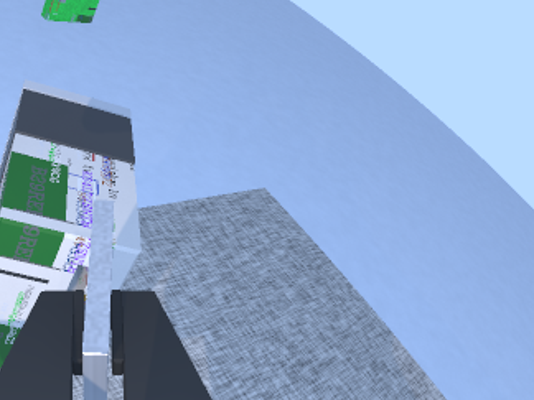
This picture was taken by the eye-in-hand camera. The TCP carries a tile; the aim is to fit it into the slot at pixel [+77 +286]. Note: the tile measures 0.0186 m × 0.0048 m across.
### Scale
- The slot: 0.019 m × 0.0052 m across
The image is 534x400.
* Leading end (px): [103, 228]

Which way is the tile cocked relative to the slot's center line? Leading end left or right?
Right

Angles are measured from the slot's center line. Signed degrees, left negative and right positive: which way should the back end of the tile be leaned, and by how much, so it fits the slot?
+3°

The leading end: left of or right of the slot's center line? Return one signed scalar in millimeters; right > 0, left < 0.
+7.2
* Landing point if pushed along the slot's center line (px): [102, 193]
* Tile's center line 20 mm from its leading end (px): [100, 290]

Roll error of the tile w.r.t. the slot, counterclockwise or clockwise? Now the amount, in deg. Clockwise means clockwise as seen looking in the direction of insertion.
18 degrees counterclockwise

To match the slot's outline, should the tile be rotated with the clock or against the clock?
with

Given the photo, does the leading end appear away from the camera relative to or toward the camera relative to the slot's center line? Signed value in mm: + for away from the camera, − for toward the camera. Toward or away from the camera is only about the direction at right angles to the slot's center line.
-37.0

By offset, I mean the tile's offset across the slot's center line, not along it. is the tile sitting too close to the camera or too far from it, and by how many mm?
too close to the camera, 37.0 mm
